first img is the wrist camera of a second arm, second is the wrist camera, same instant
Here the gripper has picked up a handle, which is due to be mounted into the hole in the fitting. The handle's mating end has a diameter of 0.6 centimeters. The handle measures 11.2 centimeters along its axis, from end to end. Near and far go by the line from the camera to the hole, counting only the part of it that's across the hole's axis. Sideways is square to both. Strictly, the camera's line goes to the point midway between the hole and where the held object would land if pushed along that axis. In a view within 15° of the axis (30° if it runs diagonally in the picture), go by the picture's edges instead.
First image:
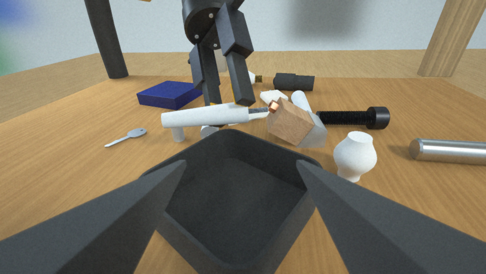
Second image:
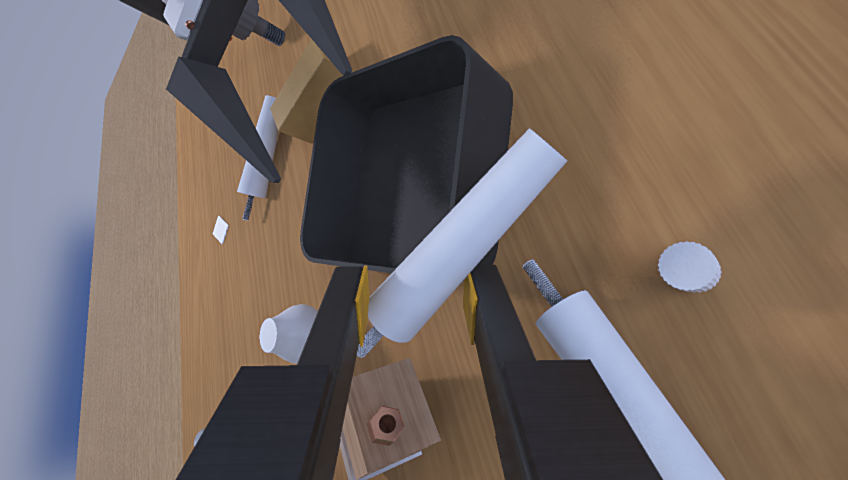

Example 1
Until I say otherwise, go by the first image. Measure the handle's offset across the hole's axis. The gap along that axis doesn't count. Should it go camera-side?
No.
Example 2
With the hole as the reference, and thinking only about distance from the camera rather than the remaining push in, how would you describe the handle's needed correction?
Further from the camera
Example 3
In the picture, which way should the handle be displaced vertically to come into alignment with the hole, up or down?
Up
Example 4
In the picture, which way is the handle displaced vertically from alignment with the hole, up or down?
Down
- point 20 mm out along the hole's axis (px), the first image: (255, 97)
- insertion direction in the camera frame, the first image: [0.88, 0.42, 0.23]
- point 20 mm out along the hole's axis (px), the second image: (396, 413)
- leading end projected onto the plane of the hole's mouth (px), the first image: (273, 112)
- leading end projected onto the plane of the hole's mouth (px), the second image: (357, 357)
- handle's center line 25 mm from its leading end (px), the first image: (245, 111)
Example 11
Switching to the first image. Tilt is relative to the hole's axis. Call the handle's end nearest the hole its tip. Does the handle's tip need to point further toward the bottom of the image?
Yes
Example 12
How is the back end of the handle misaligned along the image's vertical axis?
Tilted down
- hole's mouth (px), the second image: (387, 423)
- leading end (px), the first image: (267, 109)
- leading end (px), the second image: (359, 351)
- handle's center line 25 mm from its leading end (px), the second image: (393, 315)
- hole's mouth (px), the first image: (269, 104)
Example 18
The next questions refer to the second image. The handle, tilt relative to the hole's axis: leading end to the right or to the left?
left
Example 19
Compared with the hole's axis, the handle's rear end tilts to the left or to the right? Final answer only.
right
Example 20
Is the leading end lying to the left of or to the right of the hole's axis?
left
